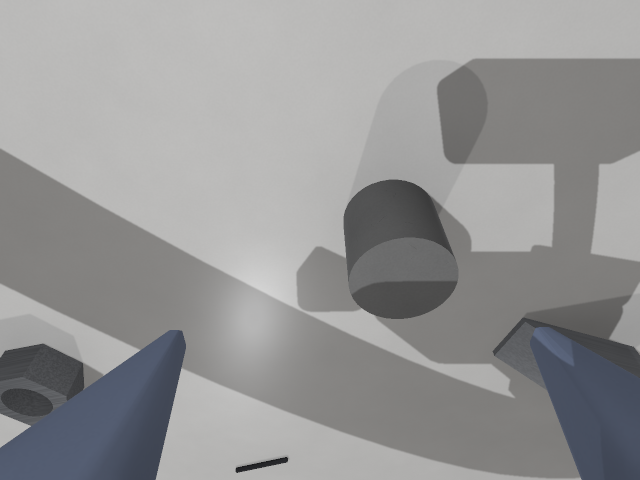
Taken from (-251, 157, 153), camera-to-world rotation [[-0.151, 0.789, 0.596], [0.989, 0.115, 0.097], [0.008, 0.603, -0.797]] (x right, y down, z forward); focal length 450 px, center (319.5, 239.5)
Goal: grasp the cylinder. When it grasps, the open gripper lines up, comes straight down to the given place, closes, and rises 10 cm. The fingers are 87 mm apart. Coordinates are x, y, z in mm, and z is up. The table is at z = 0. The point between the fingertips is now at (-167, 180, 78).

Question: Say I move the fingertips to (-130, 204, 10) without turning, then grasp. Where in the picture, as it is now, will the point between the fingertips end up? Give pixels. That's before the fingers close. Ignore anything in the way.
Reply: (384, 276)

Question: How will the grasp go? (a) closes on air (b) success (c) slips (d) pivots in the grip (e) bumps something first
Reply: c
